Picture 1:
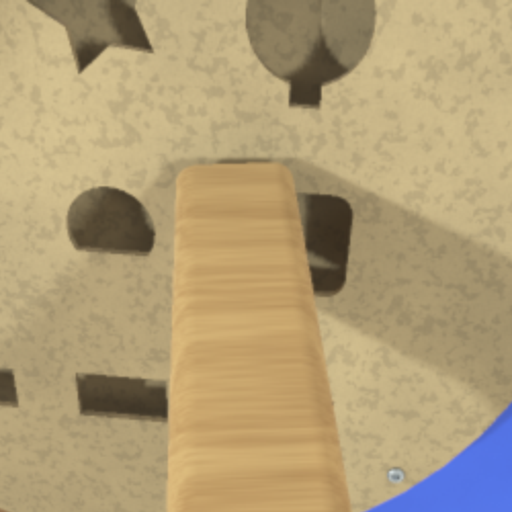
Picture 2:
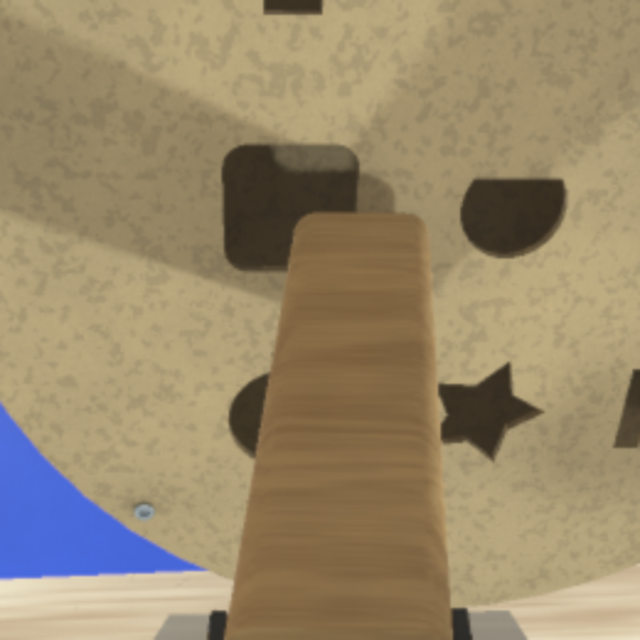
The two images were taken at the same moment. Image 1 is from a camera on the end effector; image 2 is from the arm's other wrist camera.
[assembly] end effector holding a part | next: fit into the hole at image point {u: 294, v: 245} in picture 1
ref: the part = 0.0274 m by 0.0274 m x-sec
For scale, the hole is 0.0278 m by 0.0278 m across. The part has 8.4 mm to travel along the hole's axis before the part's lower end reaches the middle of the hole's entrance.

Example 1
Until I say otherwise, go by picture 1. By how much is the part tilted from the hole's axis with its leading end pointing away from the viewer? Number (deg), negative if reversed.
-1.3
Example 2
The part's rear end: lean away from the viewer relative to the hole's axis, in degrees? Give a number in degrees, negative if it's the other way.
1.3
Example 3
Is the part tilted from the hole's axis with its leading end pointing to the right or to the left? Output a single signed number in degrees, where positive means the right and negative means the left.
-8.9
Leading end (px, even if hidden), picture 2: (361, 274)
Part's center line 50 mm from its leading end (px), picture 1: (244, 335)
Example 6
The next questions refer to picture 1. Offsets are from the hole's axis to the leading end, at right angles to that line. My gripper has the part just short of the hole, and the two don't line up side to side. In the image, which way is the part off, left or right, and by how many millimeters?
Left, 15.6 mm
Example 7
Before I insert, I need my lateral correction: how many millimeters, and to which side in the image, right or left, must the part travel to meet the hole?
15.6 mm, right
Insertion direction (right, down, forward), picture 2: [-0.11, -0.66, 0.74]
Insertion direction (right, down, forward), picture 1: [0.09, -0.65, 0.75]
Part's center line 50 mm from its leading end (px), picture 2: (354, 401)
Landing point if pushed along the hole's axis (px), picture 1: (239, 202)
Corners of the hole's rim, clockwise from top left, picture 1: (241, 187), (355, 196), (343, 298), (238, 289)
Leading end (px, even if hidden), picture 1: (235, 216)
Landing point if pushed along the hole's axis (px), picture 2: (356, 255)
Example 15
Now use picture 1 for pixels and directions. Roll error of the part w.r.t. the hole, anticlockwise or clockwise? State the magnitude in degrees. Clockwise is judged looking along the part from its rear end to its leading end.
Anticlockwise, 2.8 degrees
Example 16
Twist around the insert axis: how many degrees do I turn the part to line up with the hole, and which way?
2.8°, clockwise
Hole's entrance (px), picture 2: (290, 210)
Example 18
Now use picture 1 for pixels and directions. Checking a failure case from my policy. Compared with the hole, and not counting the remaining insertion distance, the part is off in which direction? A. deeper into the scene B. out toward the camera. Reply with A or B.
B
